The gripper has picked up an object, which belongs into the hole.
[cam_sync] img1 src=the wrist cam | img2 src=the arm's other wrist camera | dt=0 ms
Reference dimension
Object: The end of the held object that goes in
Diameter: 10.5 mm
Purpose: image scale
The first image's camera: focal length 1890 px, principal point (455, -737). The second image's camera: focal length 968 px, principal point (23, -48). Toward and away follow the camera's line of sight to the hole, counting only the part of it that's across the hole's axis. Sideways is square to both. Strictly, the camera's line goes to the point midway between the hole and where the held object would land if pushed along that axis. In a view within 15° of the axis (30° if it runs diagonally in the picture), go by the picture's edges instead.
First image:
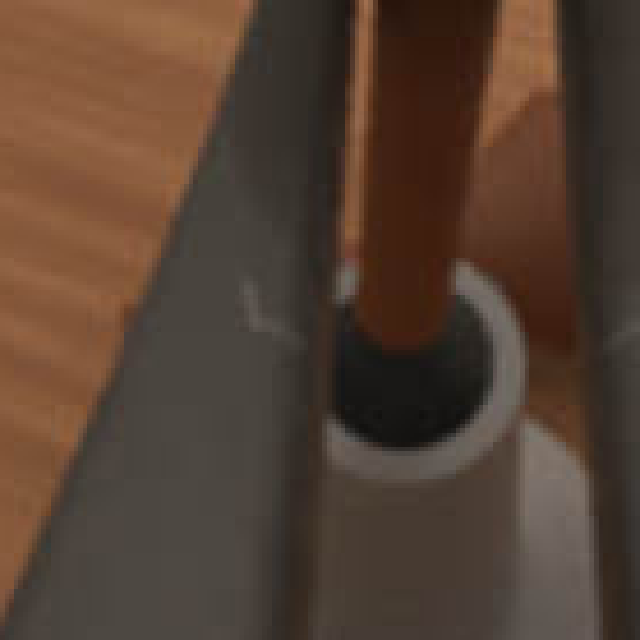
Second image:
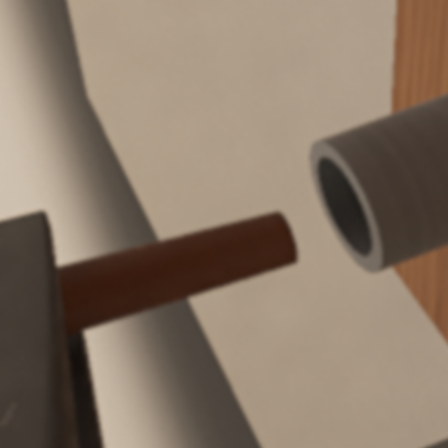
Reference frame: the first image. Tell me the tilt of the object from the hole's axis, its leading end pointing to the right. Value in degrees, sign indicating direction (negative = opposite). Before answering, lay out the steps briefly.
Leading end at (402, 304)
30 mm back along its center line: (430, 66)
If it were straight, that would be at (397, 66)
The difference has a component of 32.4 px to the right
At about 12.38 px/mm, that's 32.4 / 12.38 = 2.6 mm
Its rear end leans asin(2.6 / 30) = 5° that way, so its leading end points to the left
Answer: -5

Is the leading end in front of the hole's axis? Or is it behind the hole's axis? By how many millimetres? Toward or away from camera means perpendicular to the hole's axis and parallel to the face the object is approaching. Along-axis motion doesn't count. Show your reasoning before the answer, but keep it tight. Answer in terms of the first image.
The first image: leading end at (402, 304), hole at (405, 360)
The second image: leading end at (285, 237), hole at (343, 205)
Let g be the gap along the axis, d the offset away from the first image's camera, and s the offset to the right in the first image
s ≈ -0.2 mm
In the first image it looks 4.2 mm out along the axis: 0.54 g + 0.84 d = 4.2
In the second image it looks 10.2 mm out along the axis: 0.95 g + 0.27 d - 0.17 s = 10.2
Solving: g = 11.4 mm, d = -2.3 mm
Answer: 2.3 mm in front
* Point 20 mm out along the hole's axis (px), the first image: (402, 215)
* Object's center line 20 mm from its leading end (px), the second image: (166, 271)
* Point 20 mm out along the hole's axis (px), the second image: (229, 248)
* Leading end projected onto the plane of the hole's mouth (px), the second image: (350, 213)
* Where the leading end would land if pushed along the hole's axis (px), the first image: (403, 384)

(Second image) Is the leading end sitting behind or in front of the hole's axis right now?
In front

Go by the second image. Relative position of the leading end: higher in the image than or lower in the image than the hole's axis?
Lower
